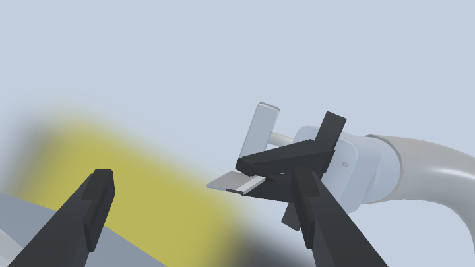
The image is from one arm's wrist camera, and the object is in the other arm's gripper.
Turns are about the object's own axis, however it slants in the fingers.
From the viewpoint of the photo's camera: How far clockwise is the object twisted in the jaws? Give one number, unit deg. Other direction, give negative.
-15
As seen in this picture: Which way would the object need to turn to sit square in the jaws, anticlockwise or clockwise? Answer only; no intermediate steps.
clockwise
